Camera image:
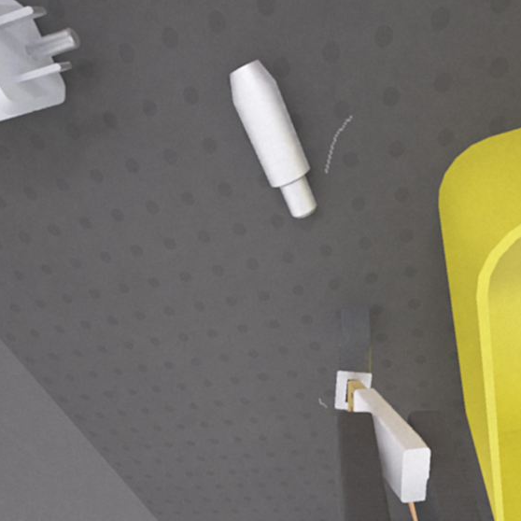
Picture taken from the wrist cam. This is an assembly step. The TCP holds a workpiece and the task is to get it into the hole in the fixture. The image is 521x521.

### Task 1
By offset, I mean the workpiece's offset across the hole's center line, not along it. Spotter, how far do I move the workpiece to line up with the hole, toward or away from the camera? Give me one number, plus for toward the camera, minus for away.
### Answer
-3 mm
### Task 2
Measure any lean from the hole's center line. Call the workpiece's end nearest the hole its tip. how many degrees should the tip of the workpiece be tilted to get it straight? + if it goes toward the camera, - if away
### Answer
+25°
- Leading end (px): (353, 396)
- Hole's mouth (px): (352, 391)
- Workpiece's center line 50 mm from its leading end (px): (411, 470)
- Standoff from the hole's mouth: 5 mm
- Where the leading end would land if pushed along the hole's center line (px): (353, 386)
